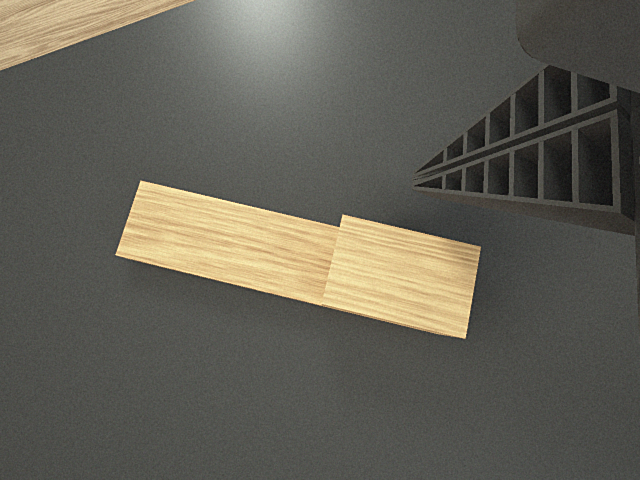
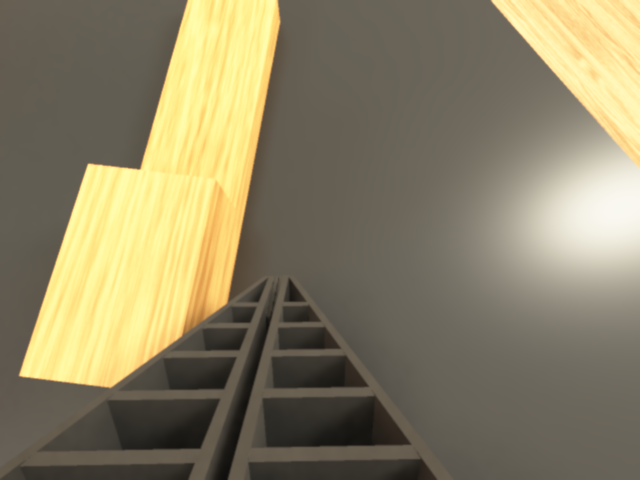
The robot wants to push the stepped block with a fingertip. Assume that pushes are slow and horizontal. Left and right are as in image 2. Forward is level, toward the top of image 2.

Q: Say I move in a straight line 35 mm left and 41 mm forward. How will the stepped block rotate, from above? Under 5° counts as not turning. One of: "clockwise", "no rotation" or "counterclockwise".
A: no rotation

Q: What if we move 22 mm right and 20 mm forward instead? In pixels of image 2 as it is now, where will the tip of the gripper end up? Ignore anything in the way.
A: (354, 230)
